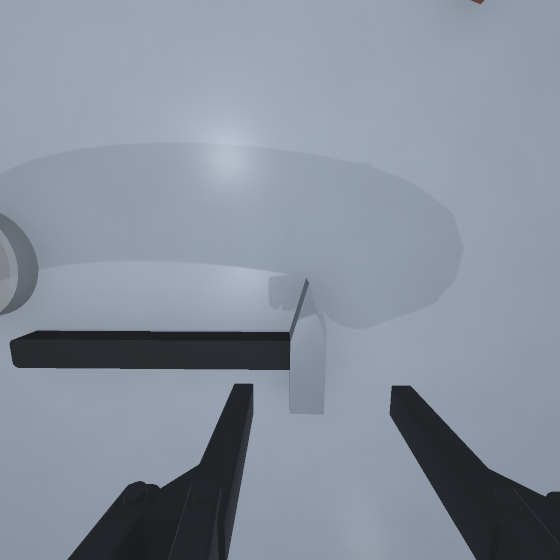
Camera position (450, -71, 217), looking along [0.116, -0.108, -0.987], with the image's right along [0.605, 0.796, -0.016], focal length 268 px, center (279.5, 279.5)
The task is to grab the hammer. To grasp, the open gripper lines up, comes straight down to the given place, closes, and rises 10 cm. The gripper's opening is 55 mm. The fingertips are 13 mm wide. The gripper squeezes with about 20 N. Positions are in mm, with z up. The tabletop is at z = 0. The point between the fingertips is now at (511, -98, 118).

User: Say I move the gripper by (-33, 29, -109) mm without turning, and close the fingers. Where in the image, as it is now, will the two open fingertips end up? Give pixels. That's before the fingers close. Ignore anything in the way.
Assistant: (272, 264) and (342, 264)

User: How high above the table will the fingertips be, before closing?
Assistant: 9 mm

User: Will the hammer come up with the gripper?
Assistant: No.
